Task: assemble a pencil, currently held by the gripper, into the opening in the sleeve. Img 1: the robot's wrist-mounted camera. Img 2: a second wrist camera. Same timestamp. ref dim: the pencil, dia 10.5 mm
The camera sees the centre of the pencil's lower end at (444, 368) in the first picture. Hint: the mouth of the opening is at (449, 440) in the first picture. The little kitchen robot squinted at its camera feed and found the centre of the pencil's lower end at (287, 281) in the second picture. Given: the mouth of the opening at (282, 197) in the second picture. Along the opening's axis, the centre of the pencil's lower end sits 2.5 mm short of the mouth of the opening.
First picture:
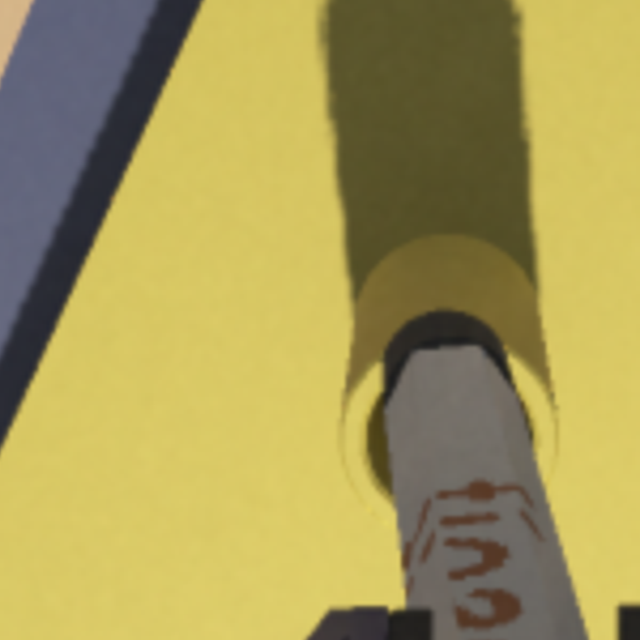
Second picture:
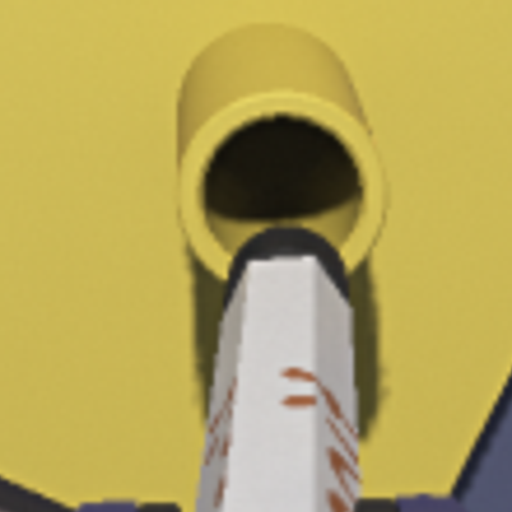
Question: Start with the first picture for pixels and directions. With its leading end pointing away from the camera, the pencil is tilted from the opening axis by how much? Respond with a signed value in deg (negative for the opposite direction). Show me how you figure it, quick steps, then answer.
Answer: Leading end at (444, 368)
50 mm back along its center line: (488, 588)
If it were straight, that would be at (445, 578)
The difference has a component of 11.1 px away from the camera
At about 15.23 px/mm, that's 11.1 / 15.23 = 0.7 mm
Its back end leans asin(0.7 / 50) = 1° that way, so its leading end points towards the camera
=> -1
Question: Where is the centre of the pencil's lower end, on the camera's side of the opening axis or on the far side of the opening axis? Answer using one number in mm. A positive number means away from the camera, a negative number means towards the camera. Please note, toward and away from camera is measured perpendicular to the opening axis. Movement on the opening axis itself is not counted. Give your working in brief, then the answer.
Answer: The first picture: leading end at (444, 368), opening at (449, 440)
The second picture: leading end at (287, 281), opening at (282, 197)
Let g be the gap along the axis, d the offset away from the first picture's camera, and s the offset to the right in the first picture
s ≈ -0.4 mm
In the first picture it looks -5.9 mm out along the axis: 0.29 g + 0.96 d = -5.9
In the second picture it looks 7.3 mm out along the axis: 0.23 g - 0.96 d - 0.16 s = 7.3
Solving: g = 2.6 mm, d = -6.9 mm
=> -6.9
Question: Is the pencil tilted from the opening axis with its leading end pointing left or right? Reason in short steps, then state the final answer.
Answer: Leading end at (444, 368)
50 mm back along its center line: (488, 588)
If it were straight, that would be at (445, 578)
The difference has a component of 42.7 px right
At about 15.95 px/mm, that's 42.7 / 15.95 = 2.7 mm
Its back end leans asin(2.7 / 50) = 3° that way, so its leading end points left
=> left
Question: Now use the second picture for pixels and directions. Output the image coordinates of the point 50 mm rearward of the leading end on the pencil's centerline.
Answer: (279, 470)
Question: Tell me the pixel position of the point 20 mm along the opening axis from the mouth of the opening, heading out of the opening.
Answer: (292, 254)
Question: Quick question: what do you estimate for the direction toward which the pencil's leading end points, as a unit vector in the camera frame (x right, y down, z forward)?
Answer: [0.05, -0.15, 0.99]
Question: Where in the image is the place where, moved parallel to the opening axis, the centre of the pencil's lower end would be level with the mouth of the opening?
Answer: (286, 274)
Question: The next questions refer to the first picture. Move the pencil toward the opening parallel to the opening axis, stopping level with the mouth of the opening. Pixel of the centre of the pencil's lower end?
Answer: (444, 360)
